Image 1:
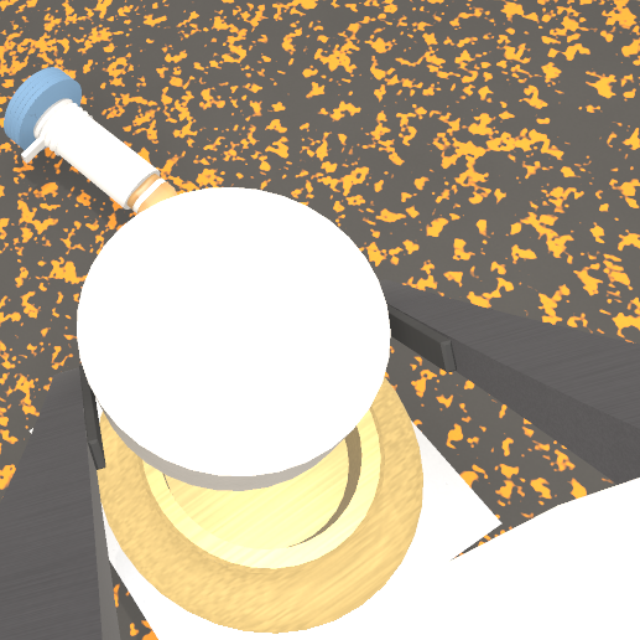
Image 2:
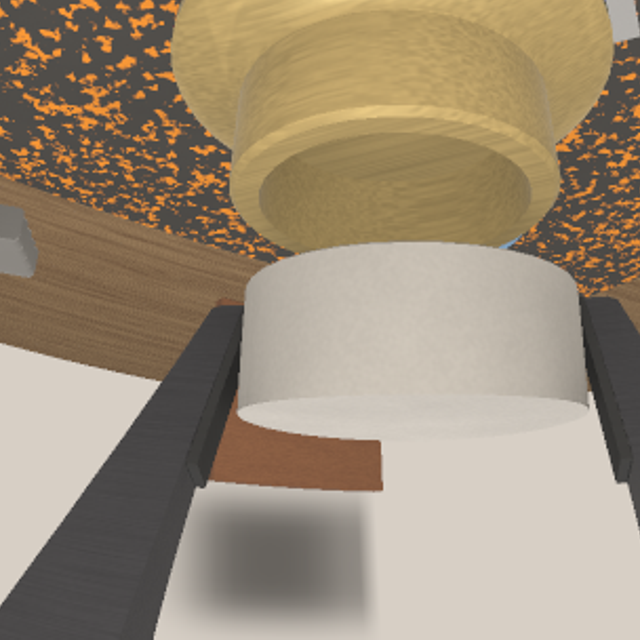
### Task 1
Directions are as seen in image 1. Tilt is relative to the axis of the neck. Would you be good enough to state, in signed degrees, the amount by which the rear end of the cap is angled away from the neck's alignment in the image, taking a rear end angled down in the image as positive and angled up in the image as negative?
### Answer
-2°
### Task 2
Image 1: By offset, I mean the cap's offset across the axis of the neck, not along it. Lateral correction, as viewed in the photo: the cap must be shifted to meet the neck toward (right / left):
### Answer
Right
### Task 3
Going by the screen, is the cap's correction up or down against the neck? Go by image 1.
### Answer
The correction is down on the screen.
